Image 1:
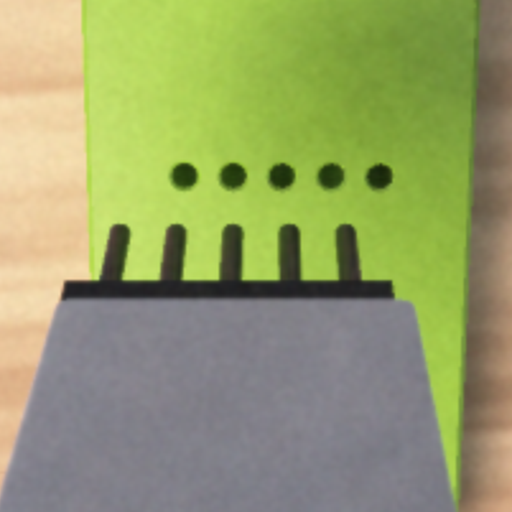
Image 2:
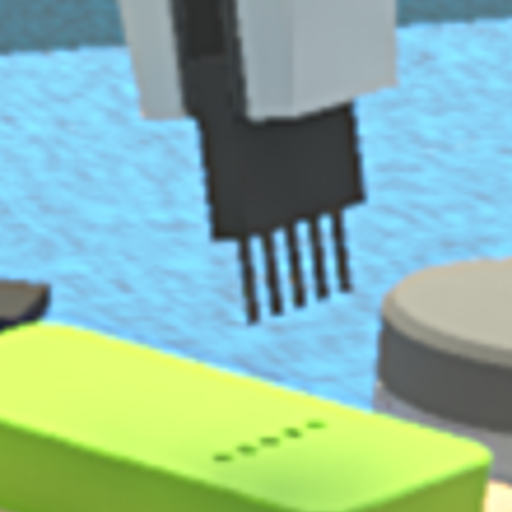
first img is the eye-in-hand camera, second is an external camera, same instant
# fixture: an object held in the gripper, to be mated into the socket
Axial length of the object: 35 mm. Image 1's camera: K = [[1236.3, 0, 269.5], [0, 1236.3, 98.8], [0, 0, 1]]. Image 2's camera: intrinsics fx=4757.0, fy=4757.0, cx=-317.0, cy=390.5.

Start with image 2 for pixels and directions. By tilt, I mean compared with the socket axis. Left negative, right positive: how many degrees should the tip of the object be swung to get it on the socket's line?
-11°

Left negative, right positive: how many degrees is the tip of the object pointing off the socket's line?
11°

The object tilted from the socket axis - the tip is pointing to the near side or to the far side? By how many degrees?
7 deg to the near side

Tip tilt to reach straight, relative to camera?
7° away from the camera.

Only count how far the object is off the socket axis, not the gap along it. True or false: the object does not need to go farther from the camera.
True

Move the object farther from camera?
No

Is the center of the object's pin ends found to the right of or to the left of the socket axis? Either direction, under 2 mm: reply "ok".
right

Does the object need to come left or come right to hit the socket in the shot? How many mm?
Left, 2.6 mm
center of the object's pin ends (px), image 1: (232, 232)
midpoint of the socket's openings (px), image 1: (282, 176)
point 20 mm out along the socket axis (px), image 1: (283, 243)
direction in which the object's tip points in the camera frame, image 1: [0.00, -0.45, 0.89]
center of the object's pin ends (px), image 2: (300, 307)
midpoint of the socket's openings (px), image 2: (270, 440)
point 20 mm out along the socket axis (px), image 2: (281, 295)
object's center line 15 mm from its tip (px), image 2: (286, 195)
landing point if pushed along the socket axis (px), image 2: (290, 433)
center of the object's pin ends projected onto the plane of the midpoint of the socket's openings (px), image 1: (238, 176)

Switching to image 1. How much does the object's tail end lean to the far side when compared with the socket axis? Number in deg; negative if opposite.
13

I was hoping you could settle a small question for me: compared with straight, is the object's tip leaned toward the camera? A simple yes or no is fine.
Yes
